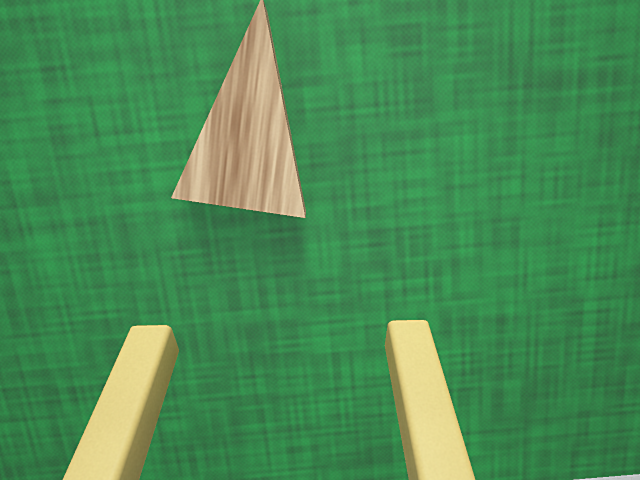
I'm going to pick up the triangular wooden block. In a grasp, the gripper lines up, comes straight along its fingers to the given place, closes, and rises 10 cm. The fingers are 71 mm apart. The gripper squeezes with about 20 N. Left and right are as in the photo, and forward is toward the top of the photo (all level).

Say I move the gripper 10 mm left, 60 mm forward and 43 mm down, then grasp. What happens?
It's held firmly, and lifts cleanly.

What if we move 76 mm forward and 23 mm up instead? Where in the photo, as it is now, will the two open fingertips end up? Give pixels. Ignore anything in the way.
(121, 90) and (412, 86)

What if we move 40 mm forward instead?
(166, 220) and (390, 216)
